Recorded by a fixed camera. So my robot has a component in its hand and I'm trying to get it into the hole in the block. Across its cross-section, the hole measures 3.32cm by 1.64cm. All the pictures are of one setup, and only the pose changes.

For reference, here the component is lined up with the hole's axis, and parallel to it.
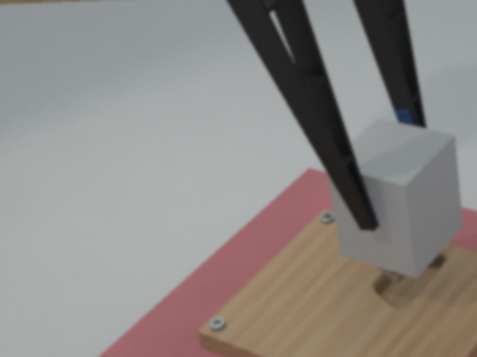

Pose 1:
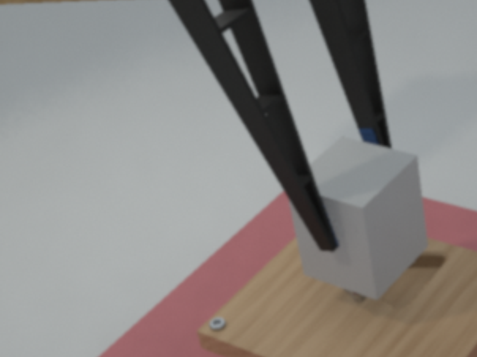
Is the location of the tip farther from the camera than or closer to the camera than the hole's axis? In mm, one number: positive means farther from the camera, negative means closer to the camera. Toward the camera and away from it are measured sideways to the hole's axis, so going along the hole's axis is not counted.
-6.4
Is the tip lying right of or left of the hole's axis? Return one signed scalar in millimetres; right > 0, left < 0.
-13.6
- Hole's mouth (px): [406, 275]

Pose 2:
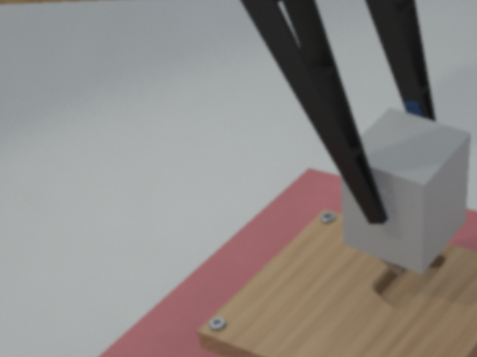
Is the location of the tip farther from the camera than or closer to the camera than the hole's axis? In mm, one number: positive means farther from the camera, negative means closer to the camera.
-0.1
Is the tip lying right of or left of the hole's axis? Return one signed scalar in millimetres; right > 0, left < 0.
0.6
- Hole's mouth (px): [406, 275]

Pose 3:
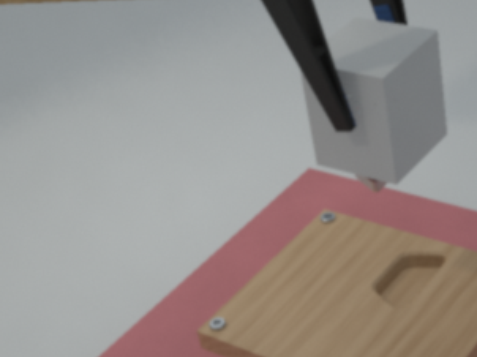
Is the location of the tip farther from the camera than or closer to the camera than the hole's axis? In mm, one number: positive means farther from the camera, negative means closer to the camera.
-2.2
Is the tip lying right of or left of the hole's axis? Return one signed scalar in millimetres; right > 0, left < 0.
-2.6
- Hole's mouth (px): [406, 275]

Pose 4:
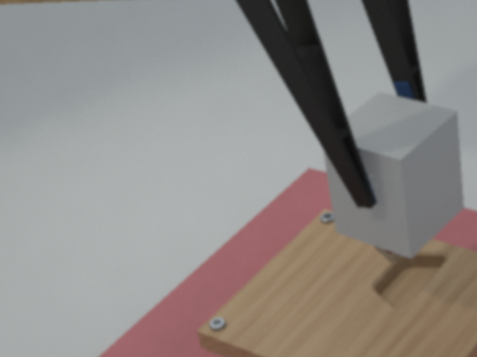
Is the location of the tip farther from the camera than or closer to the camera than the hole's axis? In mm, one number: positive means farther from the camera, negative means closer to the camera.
-6.5
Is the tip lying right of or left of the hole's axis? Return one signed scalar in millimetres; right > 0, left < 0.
0.1
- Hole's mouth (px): [406, 275]

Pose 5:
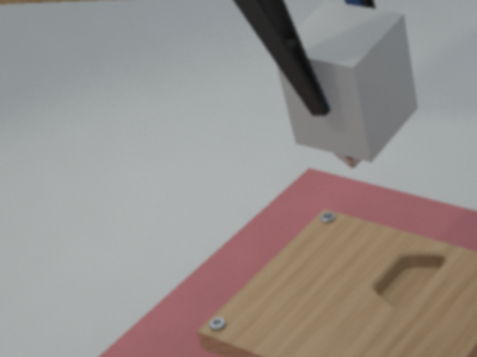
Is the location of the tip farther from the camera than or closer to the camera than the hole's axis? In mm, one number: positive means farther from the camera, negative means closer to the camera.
20.4
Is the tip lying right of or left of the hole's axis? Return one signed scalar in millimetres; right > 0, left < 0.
-10.0
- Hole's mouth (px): [406, 275]

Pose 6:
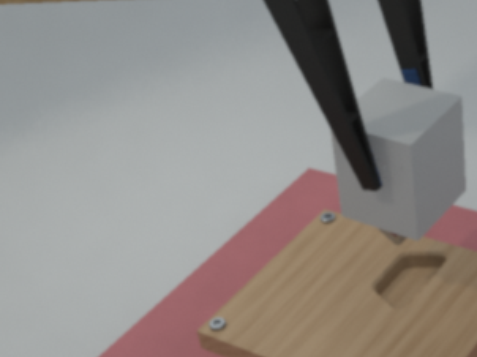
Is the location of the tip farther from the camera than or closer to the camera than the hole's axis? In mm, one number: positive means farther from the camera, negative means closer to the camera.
3.3
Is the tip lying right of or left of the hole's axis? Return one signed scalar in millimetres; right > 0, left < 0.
2.1
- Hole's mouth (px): [406, 275]

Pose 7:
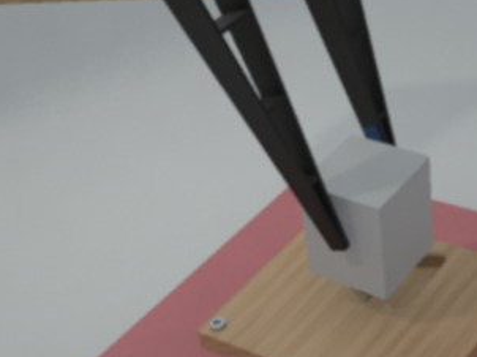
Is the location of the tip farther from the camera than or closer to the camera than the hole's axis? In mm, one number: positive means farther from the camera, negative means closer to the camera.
-6.3
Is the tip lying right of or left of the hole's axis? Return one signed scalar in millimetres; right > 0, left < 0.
-11.9
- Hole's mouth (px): [406, 275]
